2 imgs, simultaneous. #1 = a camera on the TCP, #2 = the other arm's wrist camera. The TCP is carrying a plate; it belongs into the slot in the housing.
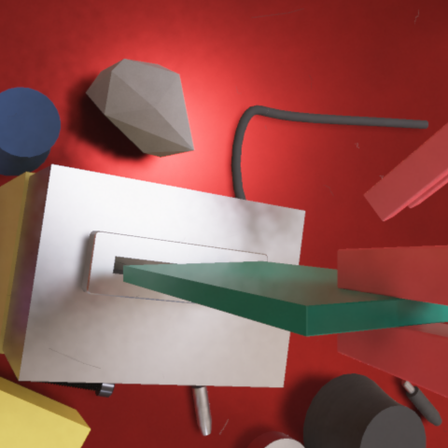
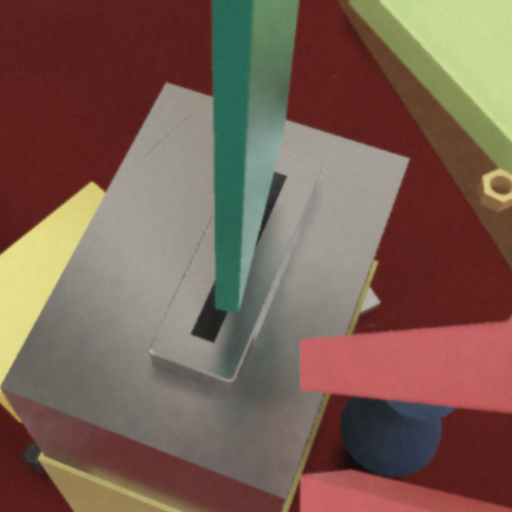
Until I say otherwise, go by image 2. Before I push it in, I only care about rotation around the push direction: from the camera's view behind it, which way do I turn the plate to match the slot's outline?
Clockwise
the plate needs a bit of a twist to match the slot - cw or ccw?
cw
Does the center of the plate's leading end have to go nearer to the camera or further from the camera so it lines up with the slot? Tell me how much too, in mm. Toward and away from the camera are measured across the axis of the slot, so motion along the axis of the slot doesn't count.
nearer, 0.6 mm
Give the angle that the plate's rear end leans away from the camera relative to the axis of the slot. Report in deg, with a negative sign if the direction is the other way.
-1
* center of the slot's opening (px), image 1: (184, 272)
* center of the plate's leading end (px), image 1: (196, 270)
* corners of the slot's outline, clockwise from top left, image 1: (115, 255), (248, 272), (246, 287), (112, 273)
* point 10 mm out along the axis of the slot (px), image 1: (196, 275)
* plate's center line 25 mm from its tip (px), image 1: (234, 277)
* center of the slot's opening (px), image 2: (241, 251)
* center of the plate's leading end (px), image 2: (251, 216)
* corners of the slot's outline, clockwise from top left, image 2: (265, 168), (287, 175), (214, 343), (190, 334)
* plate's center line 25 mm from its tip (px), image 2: (256, 135)
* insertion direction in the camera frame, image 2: [0.00, 0.43, 0.91]
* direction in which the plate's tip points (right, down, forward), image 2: [0.01, 0.41, 0.91]
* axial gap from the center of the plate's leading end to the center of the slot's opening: 12.6 mm
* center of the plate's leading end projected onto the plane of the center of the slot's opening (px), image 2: (249, 249)
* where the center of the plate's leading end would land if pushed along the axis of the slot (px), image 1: (181, 267)
